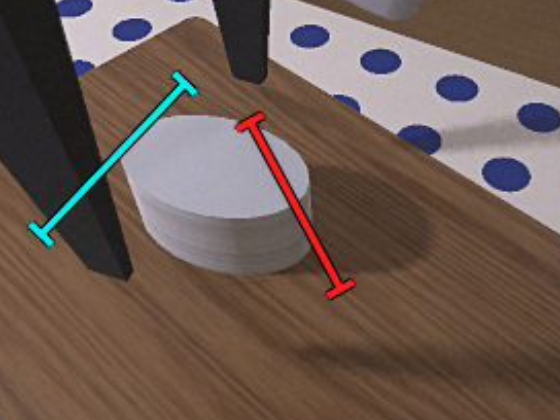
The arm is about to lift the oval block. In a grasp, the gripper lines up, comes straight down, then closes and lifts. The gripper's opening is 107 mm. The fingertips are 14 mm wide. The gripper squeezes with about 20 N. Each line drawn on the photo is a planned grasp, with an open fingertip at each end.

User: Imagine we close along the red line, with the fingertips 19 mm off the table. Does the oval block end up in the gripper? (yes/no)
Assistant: no
